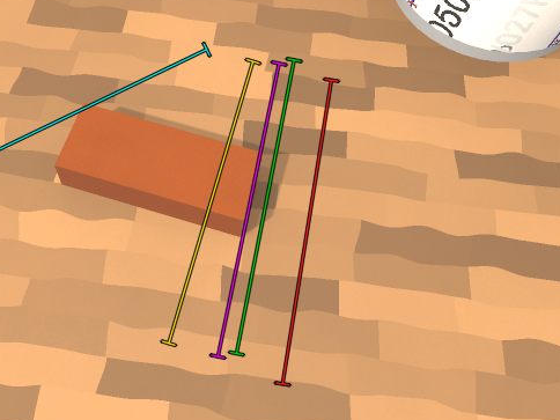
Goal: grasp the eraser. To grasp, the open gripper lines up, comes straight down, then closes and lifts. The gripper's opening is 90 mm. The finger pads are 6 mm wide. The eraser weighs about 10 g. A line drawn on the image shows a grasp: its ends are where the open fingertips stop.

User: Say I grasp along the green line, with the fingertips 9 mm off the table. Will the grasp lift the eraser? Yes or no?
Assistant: No
